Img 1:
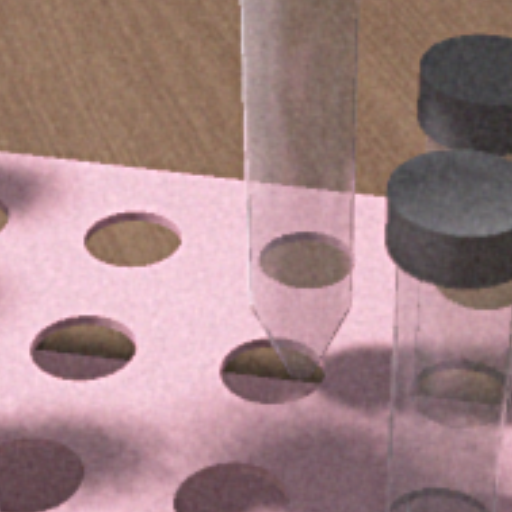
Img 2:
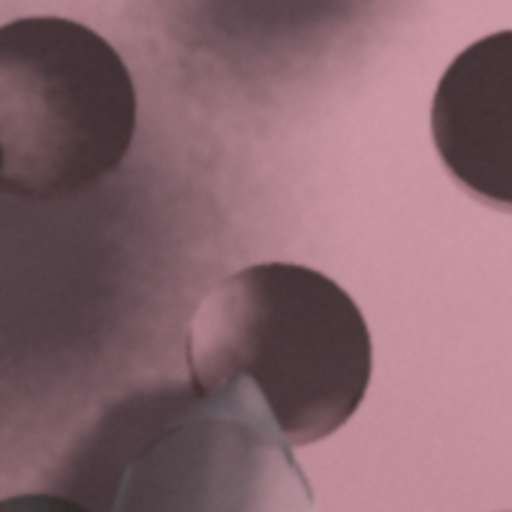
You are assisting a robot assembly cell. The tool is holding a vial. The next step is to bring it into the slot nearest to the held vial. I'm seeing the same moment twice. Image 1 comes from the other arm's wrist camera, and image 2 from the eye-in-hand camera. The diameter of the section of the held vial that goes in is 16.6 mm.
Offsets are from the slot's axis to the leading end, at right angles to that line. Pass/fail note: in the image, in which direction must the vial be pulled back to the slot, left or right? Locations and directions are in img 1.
Left

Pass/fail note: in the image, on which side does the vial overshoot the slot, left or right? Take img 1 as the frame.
Right

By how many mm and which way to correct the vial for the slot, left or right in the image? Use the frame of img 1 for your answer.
4.7 mm left

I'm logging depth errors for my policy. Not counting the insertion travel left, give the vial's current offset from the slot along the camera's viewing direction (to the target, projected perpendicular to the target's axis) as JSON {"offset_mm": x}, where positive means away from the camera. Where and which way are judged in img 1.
{"offset_mm": -1.2}
